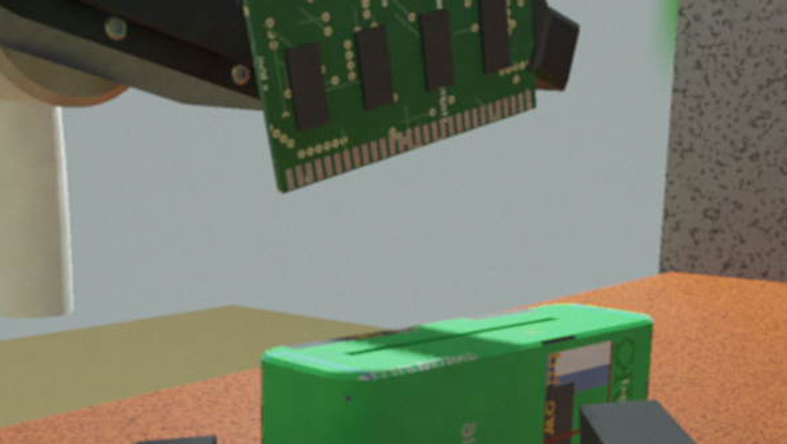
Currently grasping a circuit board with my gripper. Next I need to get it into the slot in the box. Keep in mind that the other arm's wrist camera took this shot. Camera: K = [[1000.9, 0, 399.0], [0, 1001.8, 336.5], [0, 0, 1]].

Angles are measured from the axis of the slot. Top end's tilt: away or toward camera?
toward
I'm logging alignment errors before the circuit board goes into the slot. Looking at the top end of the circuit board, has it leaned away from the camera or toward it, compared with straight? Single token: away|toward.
toward
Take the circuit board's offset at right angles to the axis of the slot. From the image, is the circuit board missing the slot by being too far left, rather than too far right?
Yes
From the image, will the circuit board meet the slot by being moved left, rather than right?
No
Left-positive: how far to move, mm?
-10.0 mm
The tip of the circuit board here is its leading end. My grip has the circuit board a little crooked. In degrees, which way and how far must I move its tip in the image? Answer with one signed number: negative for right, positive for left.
7°
